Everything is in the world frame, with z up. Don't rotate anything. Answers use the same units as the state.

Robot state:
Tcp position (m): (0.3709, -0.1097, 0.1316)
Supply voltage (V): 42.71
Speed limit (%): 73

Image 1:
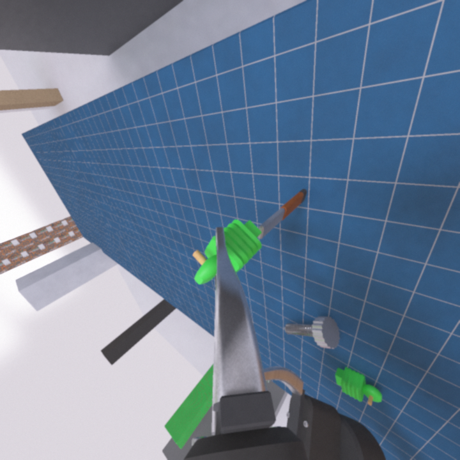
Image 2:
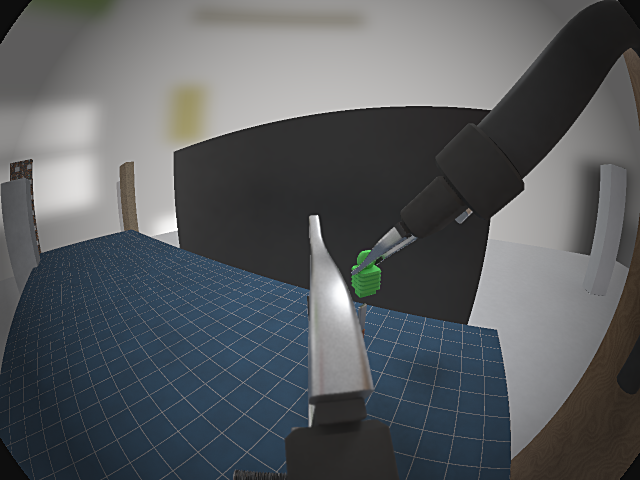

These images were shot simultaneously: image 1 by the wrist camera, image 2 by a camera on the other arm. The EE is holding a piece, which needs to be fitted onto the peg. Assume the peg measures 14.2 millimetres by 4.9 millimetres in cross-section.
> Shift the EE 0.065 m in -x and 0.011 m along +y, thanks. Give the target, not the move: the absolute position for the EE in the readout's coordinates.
(0.3059, -0.0987, 0.1316)
